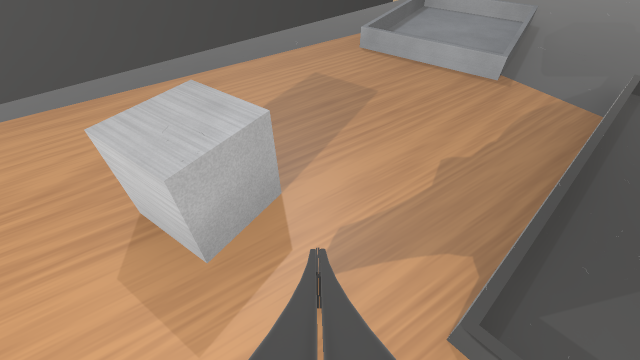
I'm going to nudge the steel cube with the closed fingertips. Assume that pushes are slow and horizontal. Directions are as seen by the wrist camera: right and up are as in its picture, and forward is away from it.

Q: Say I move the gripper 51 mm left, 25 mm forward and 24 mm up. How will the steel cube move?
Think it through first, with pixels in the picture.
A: The push goes from (318, 262) to (230, 209).
In the picture, it goes mostly left.
The center of mass is at (198, 166). Projected to the push's height, it's at (210, 196).
The push's line passes through the center of mass.
Pushing left, through the center of mass, slides it with almost no turn.
Answer: It slides along with almost no turn.
